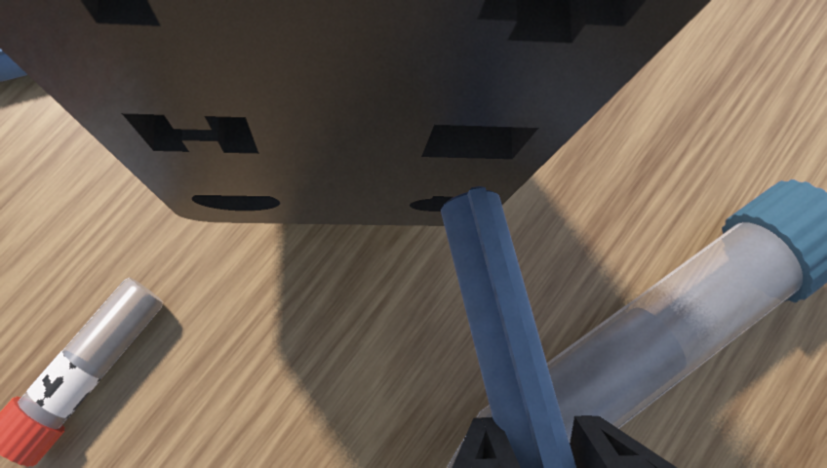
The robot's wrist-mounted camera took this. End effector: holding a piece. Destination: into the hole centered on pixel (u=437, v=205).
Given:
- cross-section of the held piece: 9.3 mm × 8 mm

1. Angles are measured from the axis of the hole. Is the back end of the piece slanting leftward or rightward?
It slants rightward.

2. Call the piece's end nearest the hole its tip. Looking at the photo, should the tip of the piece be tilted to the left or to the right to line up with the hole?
To the right.

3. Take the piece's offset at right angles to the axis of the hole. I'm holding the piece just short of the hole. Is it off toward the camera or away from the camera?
It's off toward the camera.

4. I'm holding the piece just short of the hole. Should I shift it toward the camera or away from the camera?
I should shift it away from the camera.

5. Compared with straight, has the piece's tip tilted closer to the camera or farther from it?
Farther from the camera.

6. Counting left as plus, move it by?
4.5 mm
